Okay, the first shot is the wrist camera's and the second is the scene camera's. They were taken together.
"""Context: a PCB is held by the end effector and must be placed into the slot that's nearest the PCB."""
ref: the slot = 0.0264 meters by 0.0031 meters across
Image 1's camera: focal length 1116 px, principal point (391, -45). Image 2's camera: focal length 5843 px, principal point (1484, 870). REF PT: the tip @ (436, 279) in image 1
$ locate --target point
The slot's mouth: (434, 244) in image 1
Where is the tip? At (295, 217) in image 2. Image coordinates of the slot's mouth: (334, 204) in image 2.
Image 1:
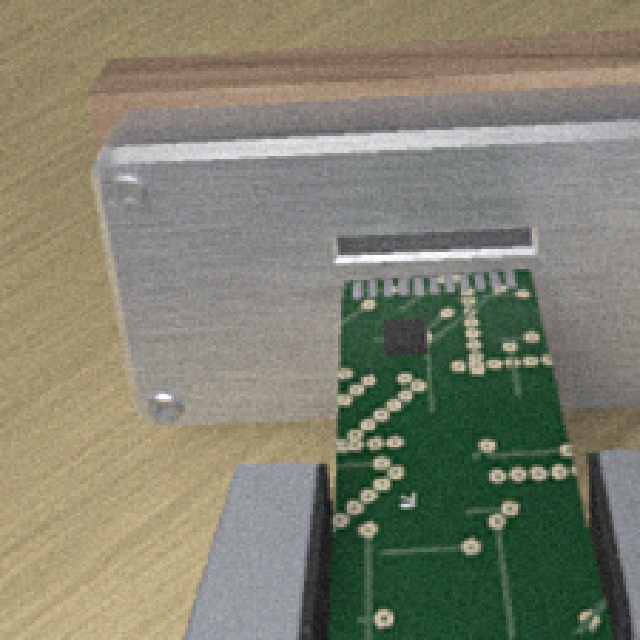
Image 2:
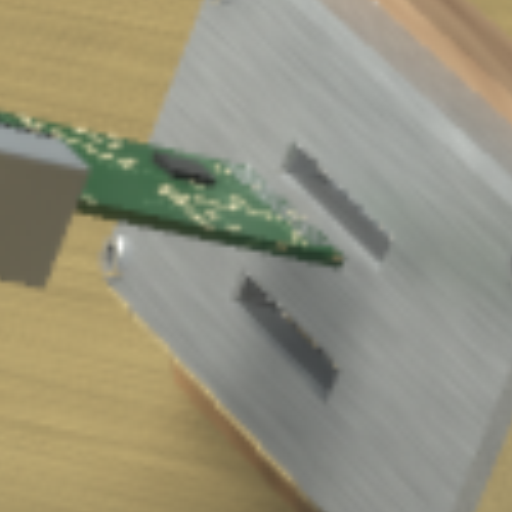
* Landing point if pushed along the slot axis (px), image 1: (436, 260)
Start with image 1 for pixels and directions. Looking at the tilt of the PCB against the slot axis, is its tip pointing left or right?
Left
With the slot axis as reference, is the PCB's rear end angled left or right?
Right
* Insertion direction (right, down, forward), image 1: [0.02, -0.33, 0.94]
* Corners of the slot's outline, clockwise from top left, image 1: (336, 239), (531, 230), (532, 250), (338, 259)
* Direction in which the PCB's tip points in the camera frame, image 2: [0.71, 0.11, 0.69]
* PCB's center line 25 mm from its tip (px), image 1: (449, 415)
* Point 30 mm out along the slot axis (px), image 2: (99, 146)
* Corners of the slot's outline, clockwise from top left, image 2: (292, 146), (388, 239), (378, 264), (282, 171)
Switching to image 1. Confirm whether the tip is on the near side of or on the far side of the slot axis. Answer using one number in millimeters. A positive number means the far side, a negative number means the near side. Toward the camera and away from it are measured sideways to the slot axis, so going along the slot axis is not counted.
2.5
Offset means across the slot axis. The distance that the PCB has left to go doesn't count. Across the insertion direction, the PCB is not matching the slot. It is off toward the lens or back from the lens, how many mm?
Back from the lens, 2.5 mm.
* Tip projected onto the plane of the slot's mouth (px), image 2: (327, 225)
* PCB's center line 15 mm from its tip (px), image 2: (179, 192)
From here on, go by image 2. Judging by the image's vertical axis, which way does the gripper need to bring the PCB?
Up
